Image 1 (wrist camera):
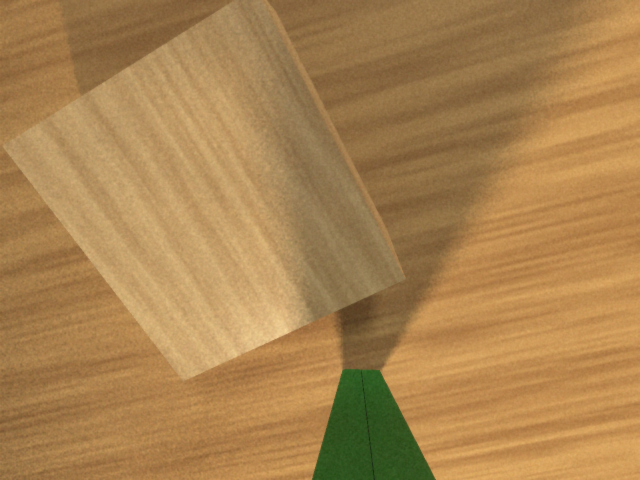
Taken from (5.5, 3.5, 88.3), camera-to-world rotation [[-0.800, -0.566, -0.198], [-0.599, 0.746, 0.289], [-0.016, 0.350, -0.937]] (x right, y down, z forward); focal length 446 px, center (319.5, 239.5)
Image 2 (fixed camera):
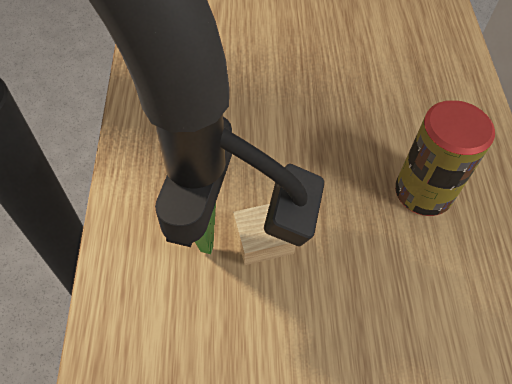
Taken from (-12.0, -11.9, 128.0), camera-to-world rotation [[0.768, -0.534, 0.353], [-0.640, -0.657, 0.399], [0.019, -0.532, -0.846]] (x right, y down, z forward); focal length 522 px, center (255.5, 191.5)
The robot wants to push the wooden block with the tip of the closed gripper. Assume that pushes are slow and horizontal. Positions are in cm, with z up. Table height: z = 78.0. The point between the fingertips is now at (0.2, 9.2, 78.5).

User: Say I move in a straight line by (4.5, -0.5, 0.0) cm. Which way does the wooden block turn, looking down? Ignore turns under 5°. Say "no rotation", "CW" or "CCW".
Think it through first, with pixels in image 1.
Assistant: The push goes from (359, 383) to (227, 278).
In image 1, it goes mostly left.
The center of mass is at (230, 195). Projected to the push's height, it's at (238, 184).
The push's line passes below the center of mass.
Pushing left, below the center of mass, turns it clockwise.
Answer: CW
